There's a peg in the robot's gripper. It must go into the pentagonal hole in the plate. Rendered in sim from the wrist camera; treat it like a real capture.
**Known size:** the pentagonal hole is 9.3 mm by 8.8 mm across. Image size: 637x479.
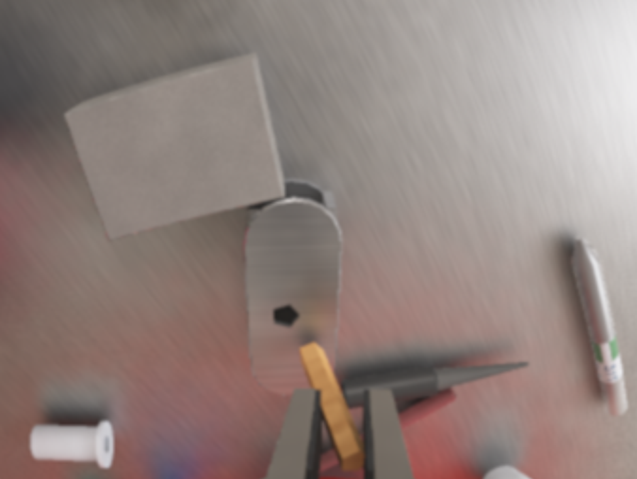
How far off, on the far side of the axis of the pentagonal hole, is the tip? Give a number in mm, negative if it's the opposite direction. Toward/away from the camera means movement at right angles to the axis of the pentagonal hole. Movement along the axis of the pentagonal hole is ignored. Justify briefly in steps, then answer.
Tip at (310,352), pentagonal hole at (285,316)
Gap along the axis ≈ 4.5 mm
Pushed straight in, it lands at (309,344)
Its miss has a component of 30.6 px farther from the camera
Scale that way ≈ 2.45 px/mm
Offset = 30.6 / 2.45 = 12.5 mm
Answer: 12.5
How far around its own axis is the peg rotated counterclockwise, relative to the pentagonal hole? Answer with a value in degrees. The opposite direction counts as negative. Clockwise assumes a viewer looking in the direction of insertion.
2
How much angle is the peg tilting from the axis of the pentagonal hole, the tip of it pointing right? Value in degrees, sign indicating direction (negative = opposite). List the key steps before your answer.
Tip at (310,352)
30 mm back along its center line: (335,414)
If it were straight, that would be at (318,413)
The difference has a component of 16.9 px right
At about 3.39 px/mm, that's 16.9 / 3.39 = 5.0 mm
Its back end leans asin(5.0 / 30) = 10° that way, so its tip points left
Answer: -10
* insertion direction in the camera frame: [-0.13, -0.58, 0.81]
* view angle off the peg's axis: 41°
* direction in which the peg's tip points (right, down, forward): [-0.30, -0.59, 0.75]
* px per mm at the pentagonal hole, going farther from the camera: 2.6
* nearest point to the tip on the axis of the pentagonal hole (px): (286,323)
